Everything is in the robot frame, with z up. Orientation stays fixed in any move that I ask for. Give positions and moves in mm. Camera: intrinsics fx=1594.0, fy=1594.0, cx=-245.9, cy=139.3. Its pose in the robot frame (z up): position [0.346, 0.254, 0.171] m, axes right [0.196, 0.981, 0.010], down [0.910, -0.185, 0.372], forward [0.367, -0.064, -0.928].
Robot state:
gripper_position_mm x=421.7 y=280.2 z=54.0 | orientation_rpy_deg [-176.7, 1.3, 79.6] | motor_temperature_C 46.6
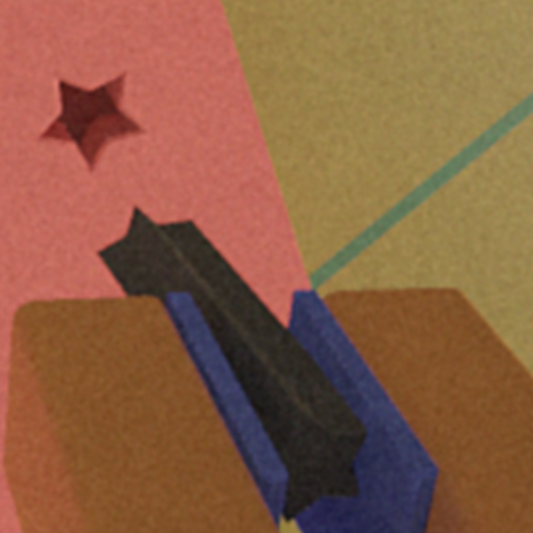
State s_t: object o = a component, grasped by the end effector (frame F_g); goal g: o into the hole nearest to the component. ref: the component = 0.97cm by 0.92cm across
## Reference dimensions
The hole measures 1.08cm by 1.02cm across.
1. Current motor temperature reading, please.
46.6 C
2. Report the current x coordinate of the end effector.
421.7
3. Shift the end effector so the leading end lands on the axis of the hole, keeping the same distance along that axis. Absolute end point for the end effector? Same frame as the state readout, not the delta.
x=414.5 y=279.1 z=54.0
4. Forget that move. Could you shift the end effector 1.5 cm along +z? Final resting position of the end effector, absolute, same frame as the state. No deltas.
x=421.7 y=280.2 z=69.0
